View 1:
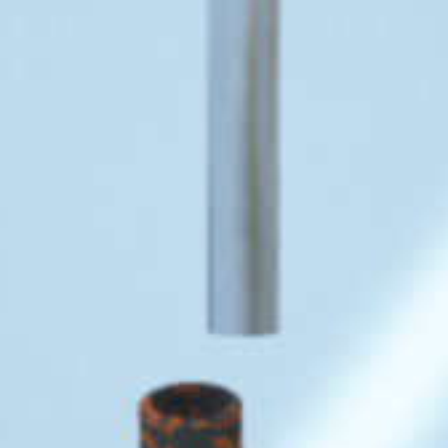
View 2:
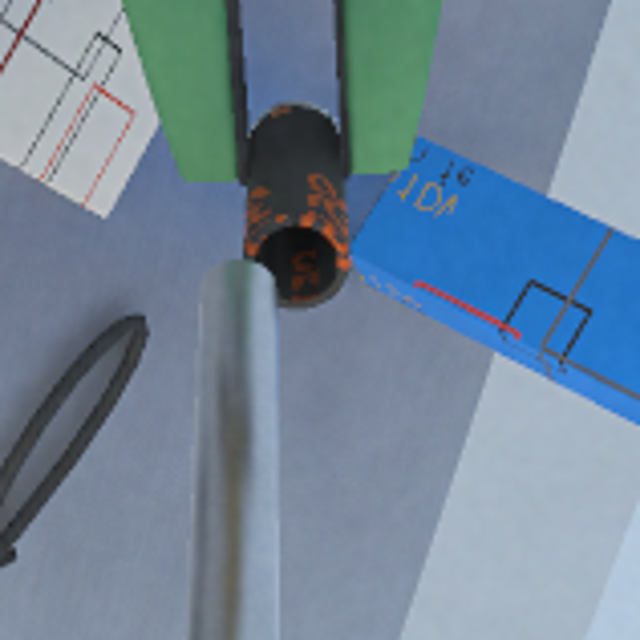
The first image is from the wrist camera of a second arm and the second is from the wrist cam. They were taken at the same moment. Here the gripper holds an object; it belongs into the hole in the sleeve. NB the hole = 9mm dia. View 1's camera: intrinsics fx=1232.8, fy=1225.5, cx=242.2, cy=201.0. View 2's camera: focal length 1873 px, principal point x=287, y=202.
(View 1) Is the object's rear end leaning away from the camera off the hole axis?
yes
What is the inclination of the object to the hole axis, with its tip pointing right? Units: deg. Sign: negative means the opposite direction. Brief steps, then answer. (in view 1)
Tip at x=243, y=331
30 mm back along its center line: x=243, y=45
If it were straight, that would be at x=242, y=47
The difference has a component of 2.7 px right
At about 9.88 px/mm, that's 2.7 / 9.88 = 0.3 mm
Its rear end leans asin(0.3 / 30) = 1° that way, so its tip points left
=> -1
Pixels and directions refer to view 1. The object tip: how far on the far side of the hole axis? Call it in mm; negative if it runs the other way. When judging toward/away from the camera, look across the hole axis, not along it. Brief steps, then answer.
View 1: tip at x=243, y=331, hole at x=190, y=401
View 2: tip at x=238, y=289, hole at x=296, y=263
Let g be the gap along the axis, d the offset away from view 1's camera, and s the offset to the right in view 1
s ≈ 5.8 mm
In view 1 it looks 7.1 mm out along the axis: 0.91 g + 0.42 d - 0.01 s = 7.1
In view 2 it looks 2.5 mm out along the axis: 0.44 g + 0.89 d + 0.07 s = 2.5
Solving: g = 8.8 mm, d = -2.0 mm
=> -2.0
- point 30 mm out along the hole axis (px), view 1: x=185, y=131
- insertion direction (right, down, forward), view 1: [0.00, 0.96, 0.26]
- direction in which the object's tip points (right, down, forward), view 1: [0.00, 1.00, 0.04]
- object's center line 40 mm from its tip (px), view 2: x=233, y=597
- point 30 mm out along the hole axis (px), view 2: x=297, y=409
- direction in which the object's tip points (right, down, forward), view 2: [-0.01, -0.61, 0.79]
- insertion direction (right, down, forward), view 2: [0.00, -0.41, 0.91]
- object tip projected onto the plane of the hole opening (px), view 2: x=240, y=251
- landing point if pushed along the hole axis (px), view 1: x=244, y=408
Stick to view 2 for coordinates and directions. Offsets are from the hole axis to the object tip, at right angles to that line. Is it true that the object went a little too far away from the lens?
No
